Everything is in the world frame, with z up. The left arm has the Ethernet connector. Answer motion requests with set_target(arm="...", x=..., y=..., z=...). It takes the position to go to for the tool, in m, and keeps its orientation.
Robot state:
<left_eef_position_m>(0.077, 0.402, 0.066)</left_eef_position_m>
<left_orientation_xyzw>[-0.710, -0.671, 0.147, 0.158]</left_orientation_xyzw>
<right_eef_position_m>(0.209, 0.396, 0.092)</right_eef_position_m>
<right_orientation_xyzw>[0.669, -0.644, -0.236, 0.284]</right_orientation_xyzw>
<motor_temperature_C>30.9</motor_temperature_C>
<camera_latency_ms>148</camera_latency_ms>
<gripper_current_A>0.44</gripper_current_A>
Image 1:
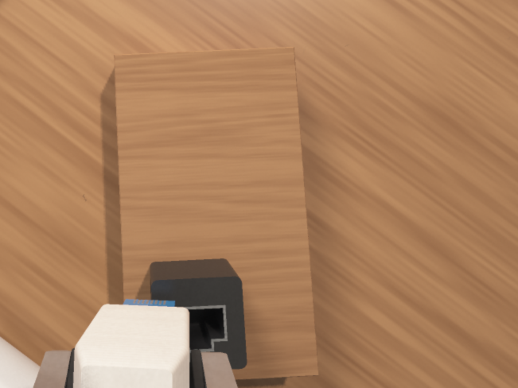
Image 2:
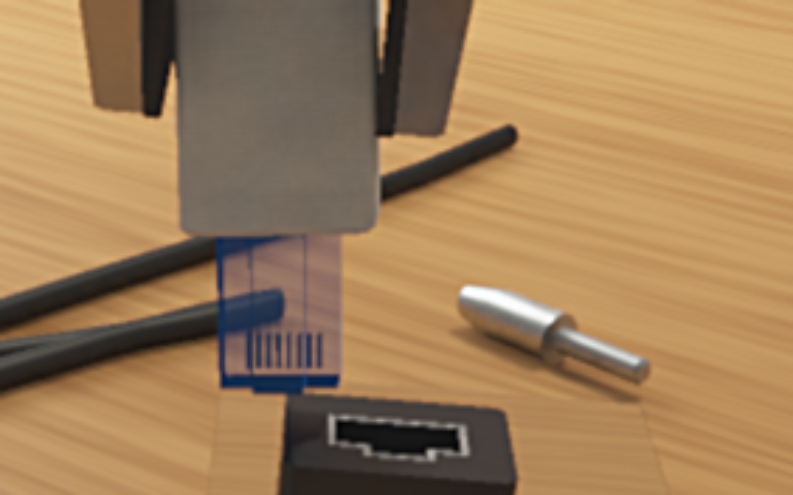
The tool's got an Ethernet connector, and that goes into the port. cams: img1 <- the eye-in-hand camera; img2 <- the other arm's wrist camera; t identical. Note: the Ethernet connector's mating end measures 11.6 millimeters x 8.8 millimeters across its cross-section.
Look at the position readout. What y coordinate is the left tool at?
0.402 m
